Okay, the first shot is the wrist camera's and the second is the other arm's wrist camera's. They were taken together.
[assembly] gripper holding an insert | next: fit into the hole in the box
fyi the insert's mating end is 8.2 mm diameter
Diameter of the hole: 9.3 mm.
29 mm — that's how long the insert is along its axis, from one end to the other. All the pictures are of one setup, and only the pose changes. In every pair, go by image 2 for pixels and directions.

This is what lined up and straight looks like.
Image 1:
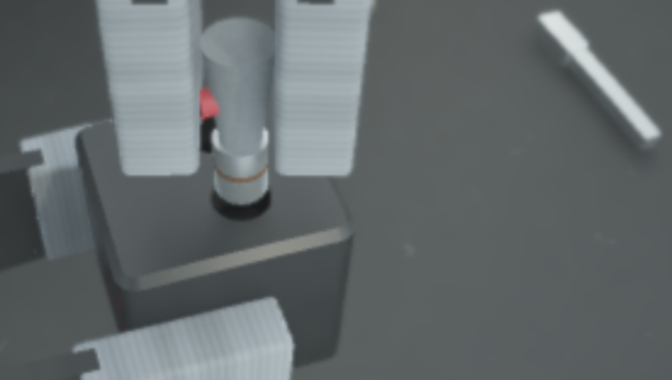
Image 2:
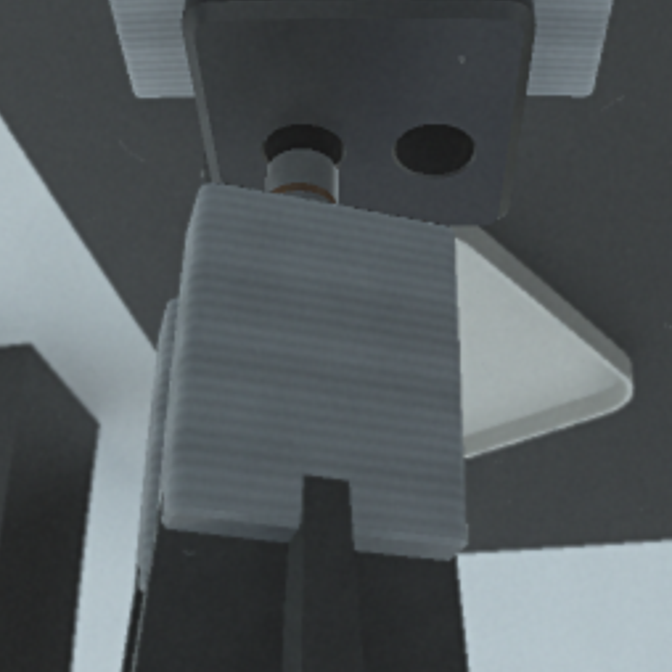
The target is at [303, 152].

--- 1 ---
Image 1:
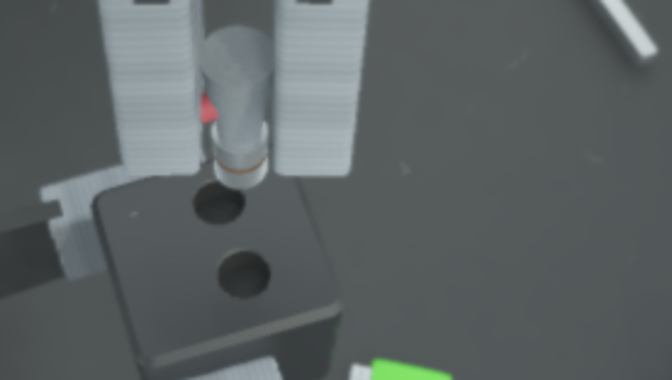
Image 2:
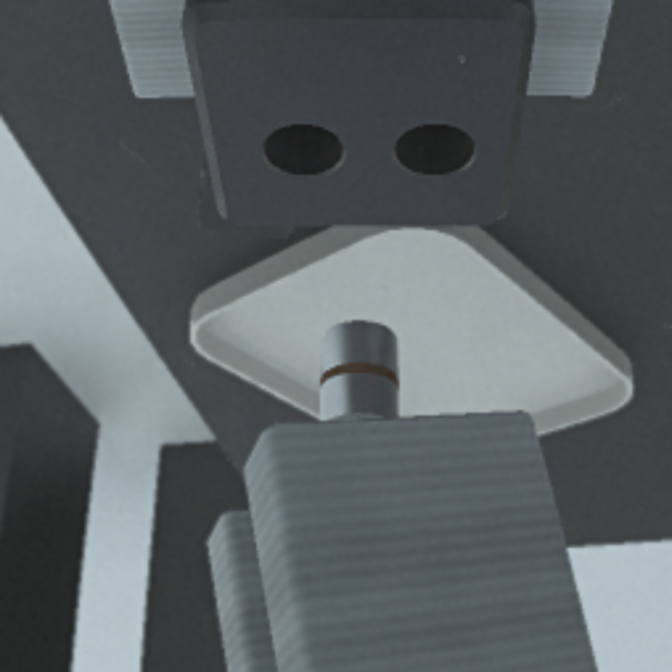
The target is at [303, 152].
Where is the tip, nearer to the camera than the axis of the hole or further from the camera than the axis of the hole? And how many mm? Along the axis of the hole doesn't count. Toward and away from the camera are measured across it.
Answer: further, 1 mm

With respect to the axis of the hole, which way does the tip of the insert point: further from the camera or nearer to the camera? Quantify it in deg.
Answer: 0.0°

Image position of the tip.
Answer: [360, 339]

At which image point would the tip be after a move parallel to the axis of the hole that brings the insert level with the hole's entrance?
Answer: [362, 161]

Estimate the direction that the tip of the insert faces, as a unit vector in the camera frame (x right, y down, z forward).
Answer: [0.00, -0.89, 0.45]

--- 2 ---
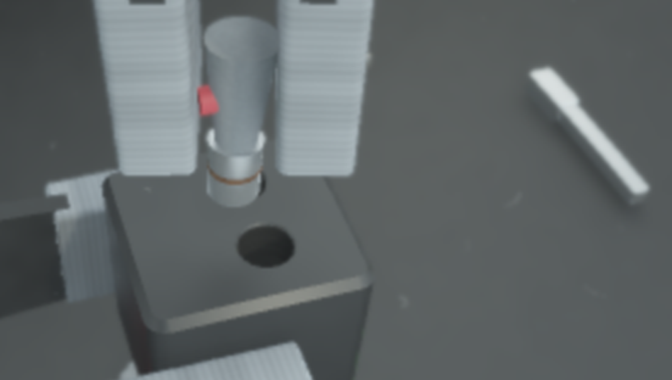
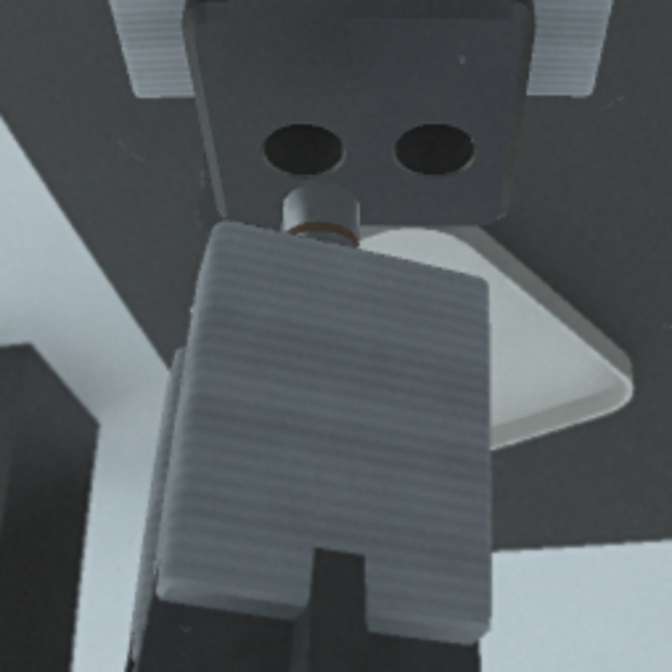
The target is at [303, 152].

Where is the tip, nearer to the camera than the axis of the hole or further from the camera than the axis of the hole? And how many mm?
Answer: nearer, 5 mm

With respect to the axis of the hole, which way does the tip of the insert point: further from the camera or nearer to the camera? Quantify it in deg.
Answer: nearer, 1.9°

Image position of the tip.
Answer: [321, 204]

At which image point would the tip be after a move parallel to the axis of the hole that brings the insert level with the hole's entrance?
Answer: [325, 124]

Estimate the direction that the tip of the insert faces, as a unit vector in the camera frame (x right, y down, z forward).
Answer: [0.01, -0.91, 0.42]

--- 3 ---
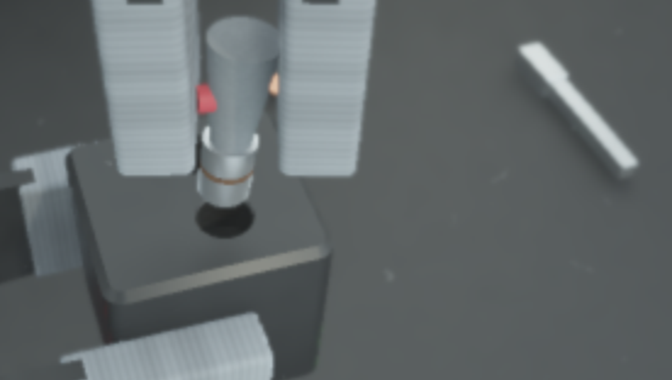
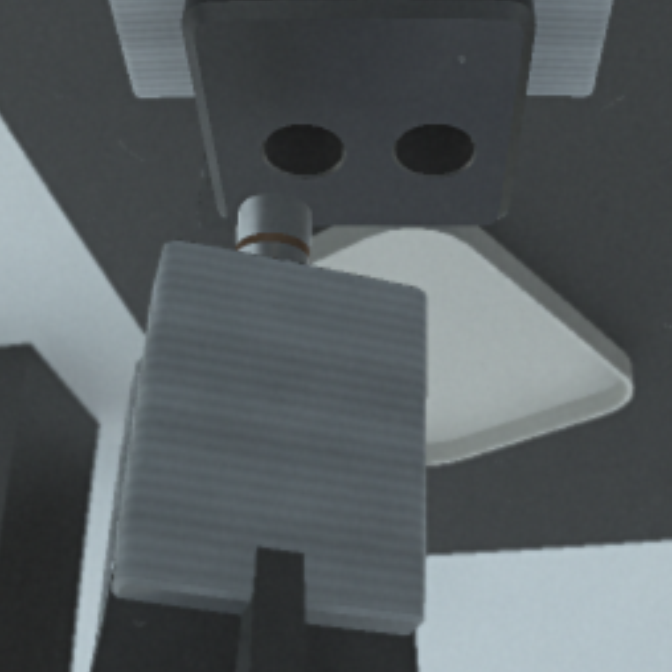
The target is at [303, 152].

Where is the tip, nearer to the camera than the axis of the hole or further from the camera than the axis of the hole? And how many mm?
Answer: nearer, 1 mm

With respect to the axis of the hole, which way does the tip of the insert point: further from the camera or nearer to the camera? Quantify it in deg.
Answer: nearer, 6.0°

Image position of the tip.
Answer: [275, 211]

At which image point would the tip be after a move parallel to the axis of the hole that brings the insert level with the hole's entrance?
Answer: [280, 147]

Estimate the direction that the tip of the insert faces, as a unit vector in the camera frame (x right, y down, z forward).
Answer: [0.01, -0.93, 0.36]

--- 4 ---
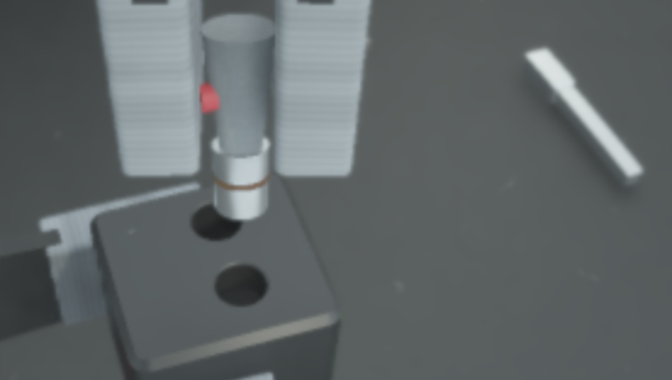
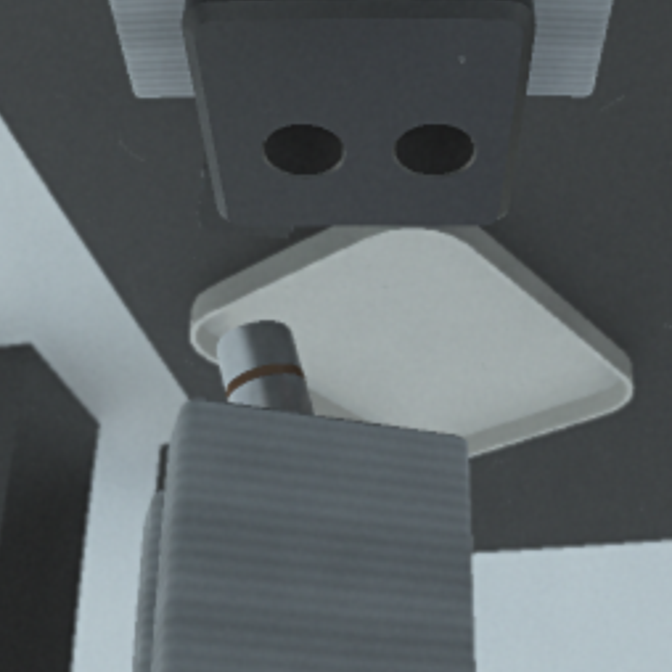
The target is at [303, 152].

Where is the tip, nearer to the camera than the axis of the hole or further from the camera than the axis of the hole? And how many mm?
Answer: nearer, 1 mm

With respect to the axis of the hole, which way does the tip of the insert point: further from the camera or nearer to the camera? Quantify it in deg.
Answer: nearer, 2.7°

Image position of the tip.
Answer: [253, 339]

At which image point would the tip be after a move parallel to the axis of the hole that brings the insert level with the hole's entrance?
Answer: [268, 147]

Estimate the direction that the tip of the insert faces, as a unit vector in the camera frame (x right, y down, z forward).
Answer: [-0.27, -0.89, 0.36]

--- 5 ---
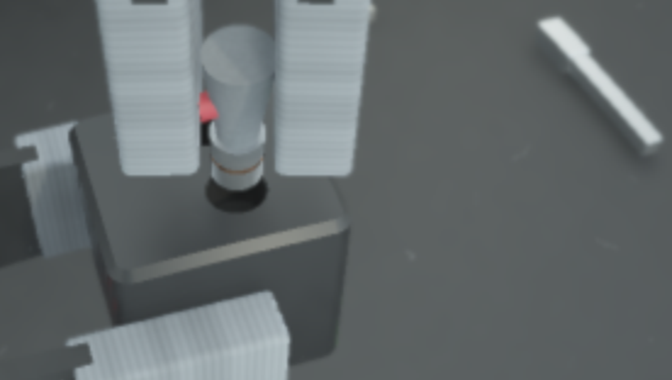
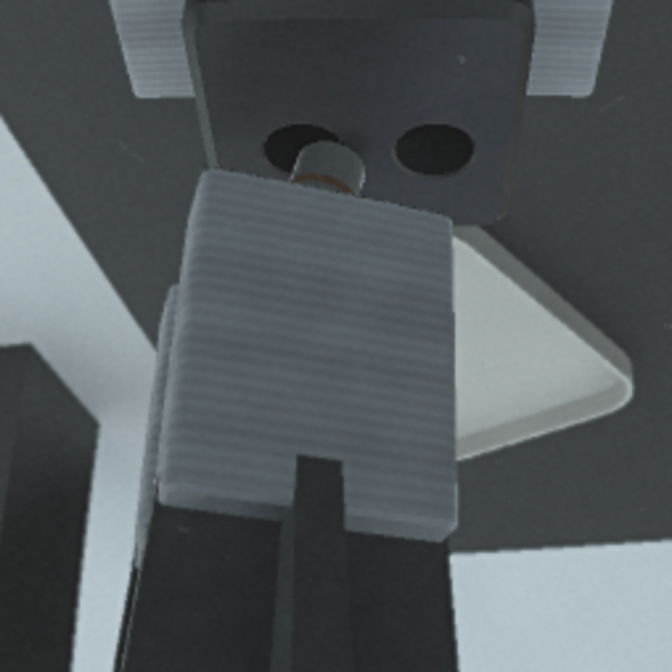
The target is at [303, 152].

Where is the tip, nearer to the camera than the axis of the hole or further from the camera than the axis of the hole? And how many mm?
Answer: further, 1 mm

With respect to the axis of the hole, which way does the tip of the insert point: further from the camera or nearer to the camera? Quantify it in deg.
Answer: further, 0.8°

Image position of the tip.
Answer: [332, 164]

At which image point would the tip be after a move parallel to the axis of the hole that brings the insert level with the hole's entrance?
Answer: [332, 158]

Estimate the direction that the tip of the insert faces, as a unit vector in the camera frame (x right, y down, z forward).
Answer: [0.21, -0.86, 0.47]
